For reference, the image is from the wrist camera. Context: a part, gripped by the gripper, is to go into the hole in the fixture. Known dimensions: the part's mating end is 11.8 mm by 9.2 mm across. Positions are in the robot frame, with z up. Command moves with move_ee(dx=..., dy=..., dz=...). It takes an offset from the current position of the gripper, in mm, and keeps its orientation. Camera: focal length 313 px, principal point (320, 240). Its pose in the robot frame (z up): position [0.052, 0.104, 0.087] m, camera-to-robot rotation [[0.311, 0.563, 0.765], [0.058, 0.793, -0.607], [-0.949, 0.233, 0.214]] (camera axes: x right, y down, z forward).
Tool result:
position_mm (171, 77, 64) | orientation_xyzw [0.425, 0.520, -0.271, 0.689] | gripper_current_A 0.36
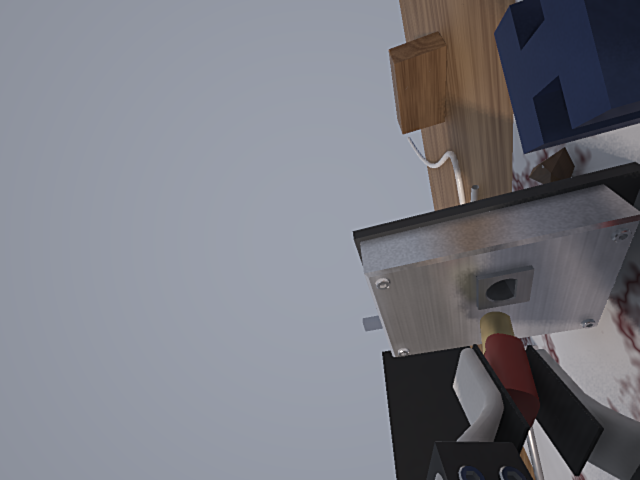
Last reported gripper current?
0.36 A
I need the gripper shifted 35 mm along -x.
move_ee(dx=-35, dy=0, dz=0)
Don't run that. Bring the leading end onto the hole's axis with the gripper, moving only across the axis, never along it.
move_ee(dx=-13, dy=-3, dz=-4)
